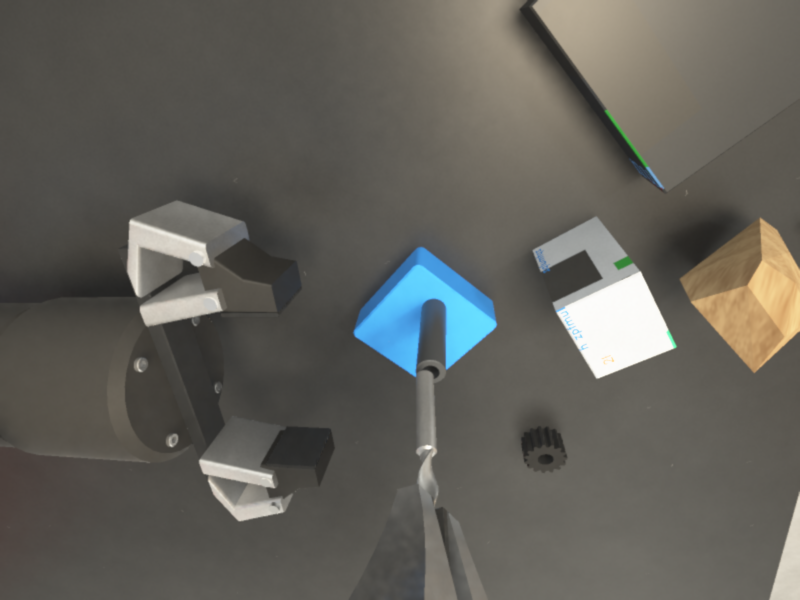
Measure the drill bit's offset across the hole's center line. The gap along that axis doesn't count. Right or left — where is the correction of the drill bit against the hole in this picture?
Right

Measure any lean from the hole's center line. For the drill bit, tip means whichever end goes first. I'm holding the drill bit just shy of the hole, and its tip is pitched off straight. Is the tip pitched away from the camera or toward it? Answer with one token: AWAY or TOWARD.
TOWARD

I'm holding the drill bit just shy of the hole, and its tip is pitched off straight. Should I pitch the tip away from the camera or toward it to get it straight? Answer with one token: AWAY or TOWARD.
AWAY

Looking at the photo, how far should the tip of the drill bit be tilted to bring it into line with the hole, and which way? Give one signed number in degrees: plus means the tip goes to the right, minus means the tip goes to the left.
4°

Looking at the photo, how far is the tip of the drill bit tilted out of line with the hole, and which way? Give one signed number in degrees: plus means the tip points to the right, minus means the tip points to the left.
-4°
